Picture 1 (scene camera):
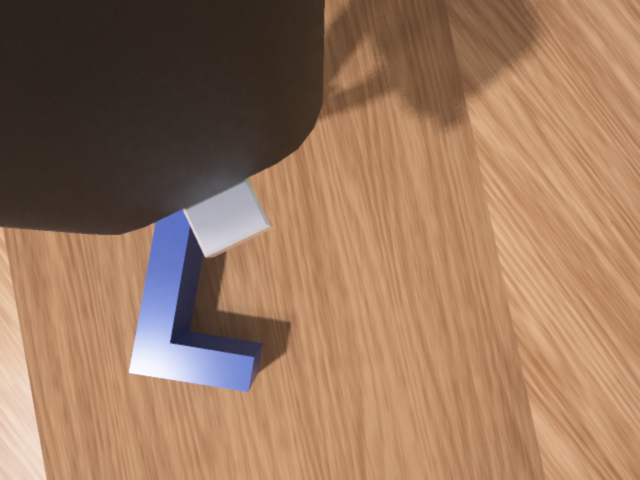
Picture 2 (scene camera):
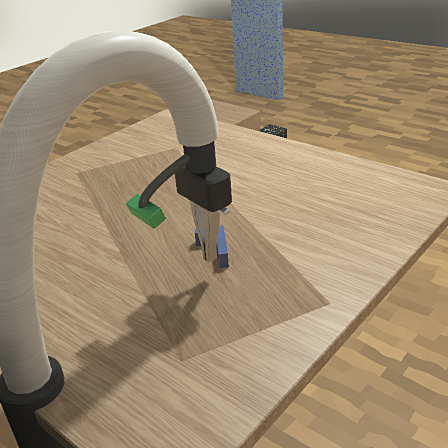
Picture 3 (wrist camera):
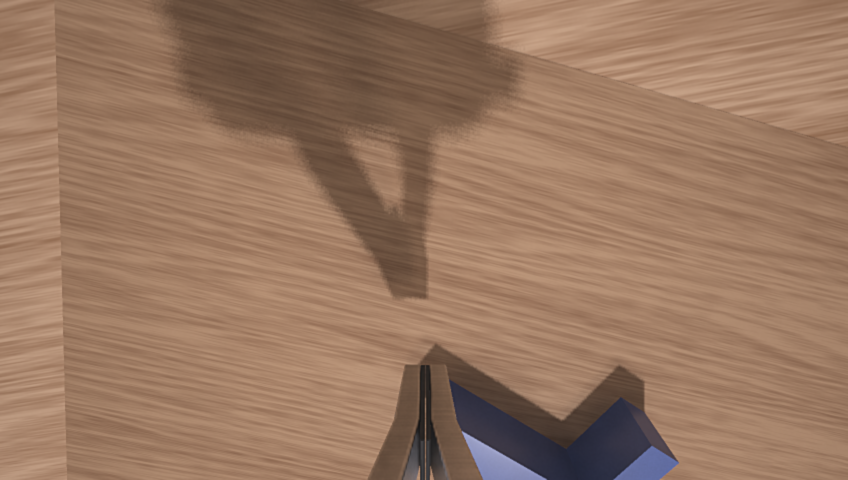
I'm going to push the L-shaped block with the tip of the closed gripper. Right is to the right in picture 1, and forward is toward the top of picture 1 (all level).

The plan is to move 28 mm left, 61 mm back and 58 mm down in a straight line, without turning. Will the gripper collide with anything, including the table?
Yes
